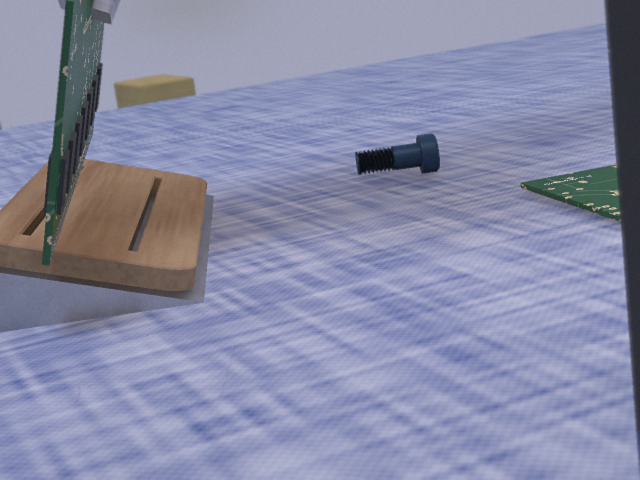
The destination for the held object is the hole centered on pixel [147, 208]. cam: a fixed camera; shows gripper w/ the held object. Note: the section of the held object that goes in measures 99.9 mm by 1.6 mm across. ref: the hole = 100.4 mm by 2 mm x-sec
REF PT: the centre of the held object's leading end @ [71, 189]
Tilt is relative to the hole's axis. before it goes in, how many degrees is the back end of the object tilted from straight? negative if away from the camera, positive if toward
+7.9°

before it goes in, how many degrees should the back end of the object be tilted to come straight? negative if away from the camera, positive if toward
-7.9°

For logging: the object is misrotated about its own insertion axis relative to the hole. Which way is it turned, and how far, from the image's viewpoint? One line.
counterclockwise 2.3 degrees

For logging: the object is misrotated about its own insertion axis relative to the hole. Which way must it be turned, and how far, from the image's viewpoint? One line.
clockwise 2.3 degrees

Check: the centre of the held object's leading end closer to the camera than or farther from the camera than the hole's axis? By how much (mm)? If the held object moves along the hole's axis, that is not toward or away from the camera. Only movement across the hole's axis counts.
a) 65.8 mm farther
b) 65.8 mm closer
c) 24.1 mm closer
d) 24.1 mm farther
c

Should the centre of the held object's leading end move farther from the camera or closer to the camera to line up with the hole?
Farther

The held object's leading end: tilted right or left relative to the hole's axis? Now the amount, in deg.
Right, 1.3 degrees

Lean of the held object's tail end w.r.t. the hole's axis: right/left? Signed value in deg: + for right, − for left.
-1.3

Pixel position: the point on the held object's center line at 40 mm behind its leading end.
[86, 31]

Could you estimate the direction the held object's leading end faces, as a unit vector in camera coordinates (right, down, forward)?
[-0.16, 0.93, 0.34]

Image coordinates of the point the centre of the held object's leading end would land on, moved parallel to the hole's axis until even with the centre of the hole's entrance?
[67, 217]

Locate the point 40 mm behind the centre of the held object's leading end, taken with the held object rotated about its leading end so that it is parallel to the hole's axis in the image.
[91, 29]
